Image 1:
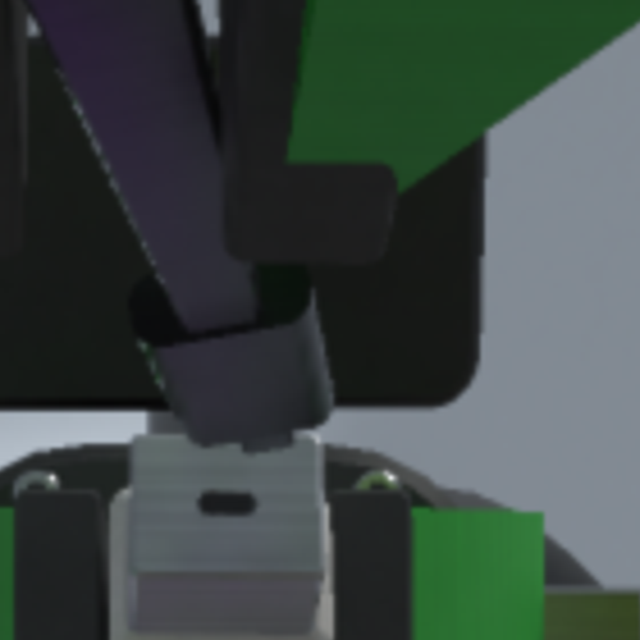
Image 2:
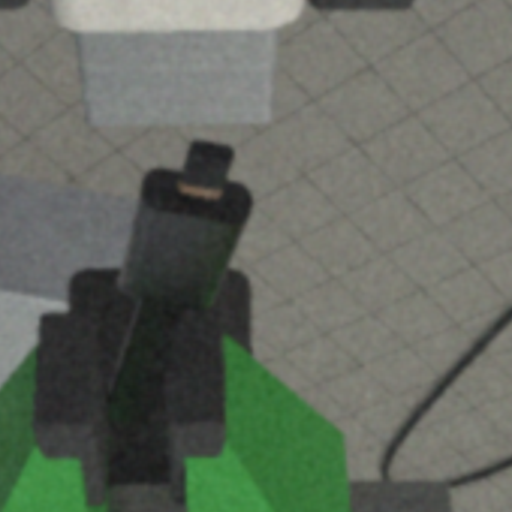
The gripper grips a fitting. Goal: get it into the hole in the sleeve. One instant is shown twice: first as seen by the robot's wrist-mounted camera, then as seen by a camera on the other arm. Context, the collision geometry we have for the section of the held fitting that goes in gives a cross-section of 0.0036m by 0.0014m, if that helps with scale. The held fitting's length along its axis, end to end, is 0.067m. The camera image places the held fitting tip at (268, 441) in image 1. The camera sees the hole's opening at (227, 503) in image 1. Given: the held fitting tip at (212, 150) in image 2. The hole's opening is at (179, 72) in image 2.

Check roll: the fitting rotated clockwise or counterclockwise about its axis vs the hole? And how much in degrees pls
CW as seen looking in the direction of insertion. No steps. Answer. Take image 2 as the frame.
counterclockwise, 7°
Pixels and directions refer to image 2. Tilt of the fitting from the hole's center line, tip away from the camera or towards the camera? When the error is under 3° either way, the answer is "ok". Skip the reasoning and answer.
towards
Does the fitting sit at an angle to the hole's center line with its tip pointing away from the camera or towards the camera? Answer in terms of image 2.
towards
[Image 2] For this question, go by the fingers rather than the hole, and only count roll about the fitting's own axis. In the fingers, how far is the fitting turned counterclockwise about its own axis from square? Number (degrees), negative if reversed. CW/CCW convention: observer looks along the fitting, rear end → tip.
+8
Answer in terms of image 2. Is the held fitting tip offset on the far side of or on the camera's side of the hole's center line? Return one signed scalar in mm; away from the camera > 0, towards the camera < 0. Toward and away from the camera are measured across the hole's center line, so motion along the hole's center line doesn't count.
-0.3
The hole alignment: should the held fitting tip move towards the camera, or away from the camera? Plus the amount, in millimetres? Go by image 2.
away, 0.3 mm
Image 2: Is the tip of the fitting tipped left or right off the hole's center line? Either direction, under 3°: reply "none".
right
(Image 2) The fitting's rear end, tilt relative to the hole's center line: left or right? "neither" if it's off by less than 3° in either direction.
left
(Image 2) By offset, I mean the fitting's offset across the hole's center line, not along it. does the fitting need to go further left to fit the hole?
yes
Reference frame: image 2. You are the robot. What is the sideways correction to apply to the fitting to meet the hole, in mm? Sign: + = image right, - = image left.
-2.3 mm
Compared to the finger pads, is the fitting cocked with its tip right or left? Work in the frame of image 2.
right
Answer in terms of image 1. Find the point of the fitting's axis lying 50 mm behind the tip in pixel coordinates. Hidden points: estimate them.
(154, 106)
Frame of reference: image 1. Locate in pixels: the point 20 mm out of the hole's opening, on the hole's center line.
(243, 333)
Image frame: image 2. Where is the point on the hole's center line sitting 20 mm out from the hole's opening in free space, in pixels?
(186, 251)
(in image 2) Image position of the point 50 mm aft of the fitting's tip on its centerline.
(142, 362)
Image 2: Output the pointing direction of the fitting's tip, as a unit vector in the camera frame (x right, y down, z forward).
[0.15, -0.30, -0.94]
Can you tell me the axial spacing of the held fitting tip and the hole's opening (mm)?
7.6 mm
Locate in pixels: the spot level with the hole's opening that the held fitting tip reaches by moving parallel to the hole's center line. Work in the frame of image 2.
(211, 74)
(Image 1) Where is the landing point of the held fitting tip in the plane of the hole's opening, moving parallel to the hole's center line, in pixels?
(260, 500)
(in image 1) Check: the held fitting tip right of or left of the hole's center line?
right
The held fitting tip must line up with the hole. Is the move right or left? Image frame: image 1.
left
